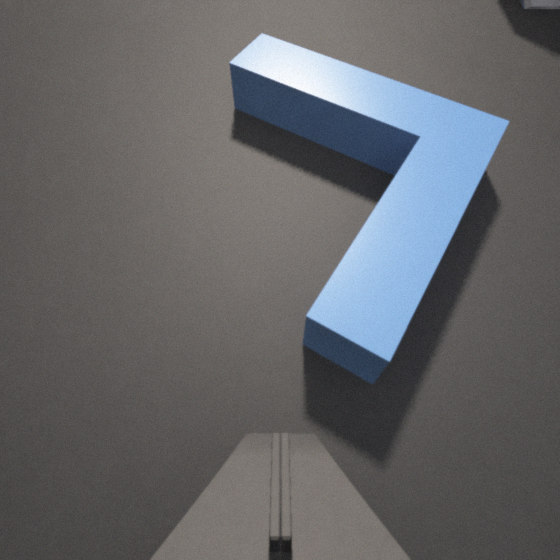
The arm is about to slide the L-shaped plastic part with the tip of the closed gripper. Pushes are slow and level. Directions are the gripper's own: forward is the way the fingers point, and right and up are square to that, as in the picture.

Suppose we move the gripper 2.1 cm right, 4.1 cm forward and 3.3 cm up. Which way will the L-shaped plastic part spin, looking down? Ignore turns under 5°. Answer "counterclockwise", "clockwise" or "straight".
straight

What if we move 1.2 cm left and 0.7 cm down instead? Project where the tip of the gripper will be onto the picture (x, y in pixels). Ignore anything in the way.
(236, 460)

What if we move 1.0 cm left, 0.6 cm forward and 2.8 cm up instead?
(240, 334)

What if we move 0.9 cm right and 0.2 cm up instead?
(313, 433)

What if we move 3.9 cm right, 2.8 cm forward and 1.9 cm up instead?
(405, 326)
